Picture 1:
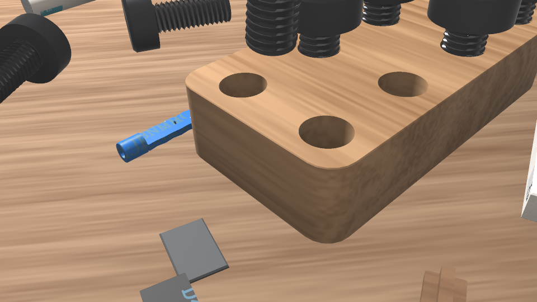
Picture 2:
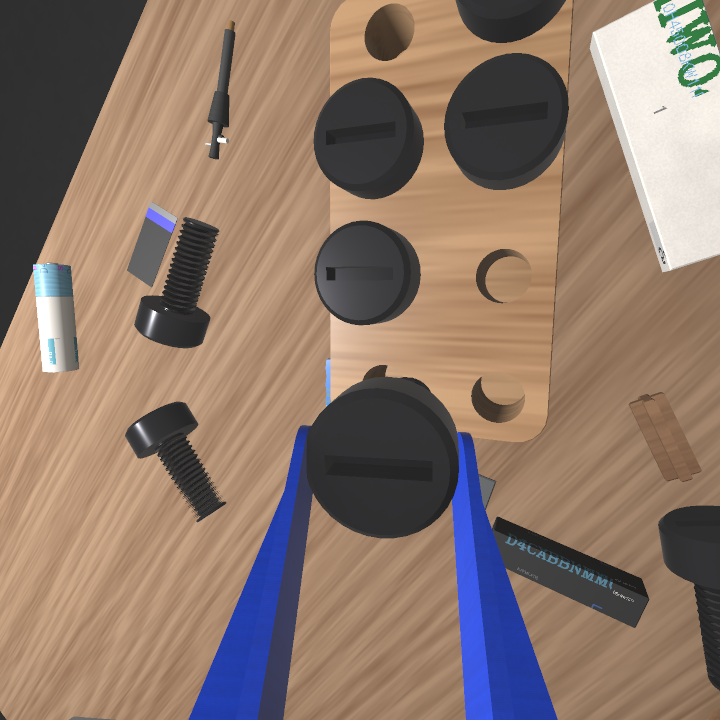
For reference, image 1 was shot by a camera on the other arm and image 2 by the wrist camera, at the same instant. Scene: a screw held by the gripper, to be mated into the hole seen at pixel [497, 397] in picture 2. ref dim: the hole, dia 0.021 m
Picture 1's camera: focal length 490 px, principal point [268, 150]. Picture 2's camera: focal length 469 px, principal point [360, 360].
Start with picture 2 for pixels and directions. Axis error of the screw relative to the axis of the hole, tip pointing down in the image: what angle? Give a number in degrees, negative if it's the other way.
-1
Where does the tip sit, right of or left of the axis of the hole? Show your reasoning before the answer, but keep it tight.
Tip at [408, 402], hole at [497, 397]
Gap along the axis ≈ 25.8 mm
Pushed straight in, it lands at [423, 389]
Its miss has a component of 73.9 px left
Scale that way ≈ 2.44 px/mm
Offset = 73.9 / 2.44 = 30.3 mm
Answer: Left
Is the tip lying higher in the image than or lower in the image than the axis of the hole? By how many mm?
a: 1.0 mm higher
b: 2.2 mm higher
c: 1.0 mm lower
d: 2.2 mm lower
a
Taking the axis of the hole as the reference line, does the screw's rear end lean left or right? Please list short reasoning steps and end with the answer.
Tip at [408, 402]
50 mm back along its center line: [387, 445]
If it were straight, that would be at [360, 438]
The difference has a component of 26.7 px right
At about 3.47 px/mm, that's 26.7 / 3.47 = 7.7 mm
Its rear end leans asin(7.7 / 50) = 9° that way, so its tip points left
Answer: Right
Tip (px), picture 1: [271, 42]
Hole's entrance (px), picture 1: [326, 131]
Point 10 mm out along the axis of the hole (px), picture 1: [327, 109]
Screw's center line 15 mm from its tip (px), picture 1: [273, 6]
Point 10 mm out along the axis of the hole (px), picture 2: [495, 402]
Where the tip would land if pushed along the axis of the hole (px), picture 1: [272, 99]
